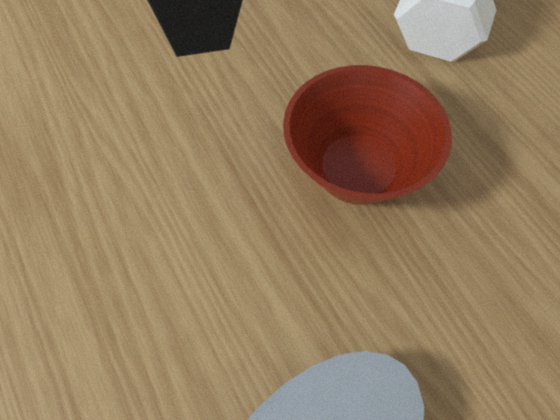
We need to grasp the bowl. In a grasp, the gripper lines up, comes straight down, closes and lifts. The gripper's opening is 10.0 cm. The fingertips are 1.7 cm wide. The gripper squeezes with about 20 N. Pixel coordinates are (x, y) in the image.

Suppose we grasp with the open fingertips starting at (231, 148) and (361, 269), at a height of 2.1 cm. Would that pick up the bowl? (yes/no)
no
